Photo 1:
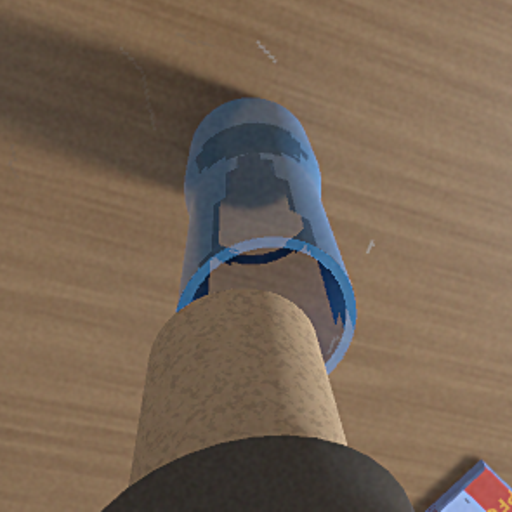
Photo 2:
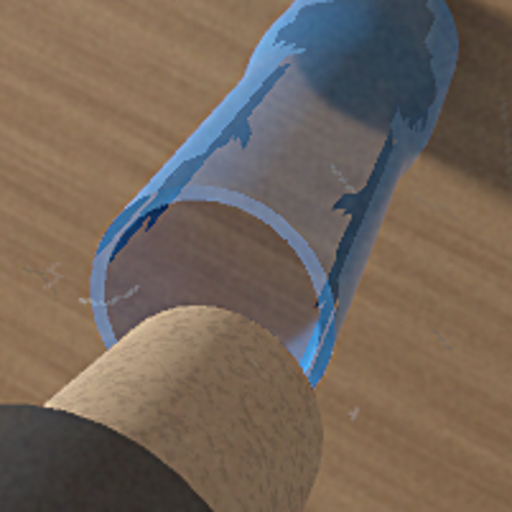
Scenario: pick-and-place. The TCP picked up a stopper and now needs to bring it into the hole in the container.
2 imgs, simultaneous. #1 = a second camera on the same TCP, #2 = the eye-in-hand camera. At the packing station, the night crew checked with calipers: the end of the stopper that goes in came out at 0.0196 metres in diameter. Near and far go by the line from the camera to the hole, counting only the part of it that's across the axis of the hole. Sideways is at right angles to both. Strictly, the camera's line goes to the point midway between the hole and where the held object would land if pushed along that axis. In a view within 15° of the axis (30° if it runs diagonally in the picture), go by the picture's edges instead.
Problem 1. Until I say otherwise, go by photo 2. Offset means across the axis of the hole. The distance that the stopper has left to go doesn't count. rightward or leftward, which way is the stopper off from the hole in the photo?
rightward
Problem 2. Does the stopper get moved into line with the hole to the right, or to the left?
left
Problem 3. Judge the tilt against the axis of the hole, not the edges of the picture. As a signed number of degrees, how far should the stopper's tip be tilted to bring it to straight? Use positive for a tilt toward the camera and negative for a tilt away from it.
+7°
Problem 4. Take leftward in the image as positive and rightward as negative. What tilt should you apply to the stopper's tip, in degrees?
5°
